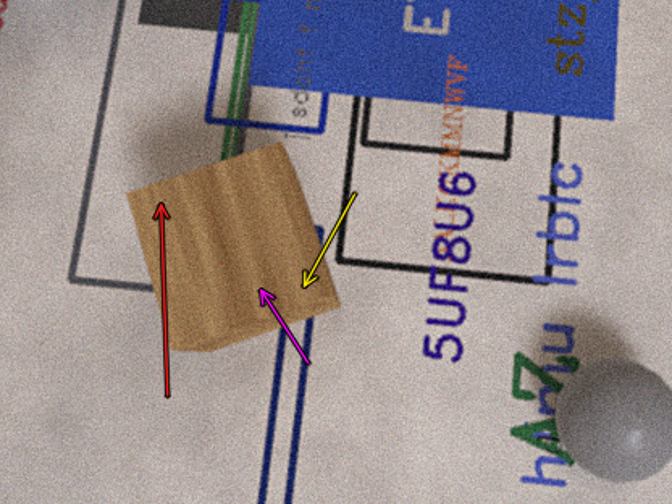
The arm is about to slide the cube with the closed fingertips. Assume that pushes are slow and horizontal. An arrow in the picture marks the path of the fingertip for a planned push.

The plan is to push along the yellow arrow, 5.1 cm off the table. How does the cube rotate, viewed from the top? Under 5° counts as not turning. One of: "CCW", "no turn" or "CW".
CW
